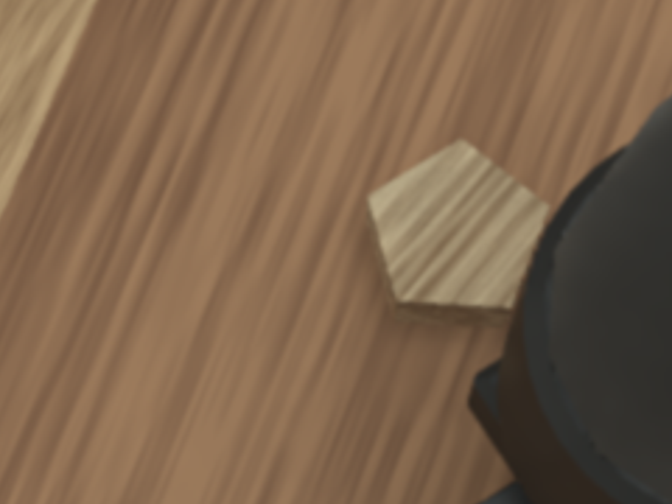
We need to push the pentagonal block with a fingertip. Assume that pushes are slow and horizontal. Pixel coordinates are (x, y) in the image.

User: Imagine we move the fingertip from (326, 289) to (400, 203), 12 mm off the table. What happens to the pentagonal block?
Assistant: It slides, and turns clockwise by about 35° (seen from above).
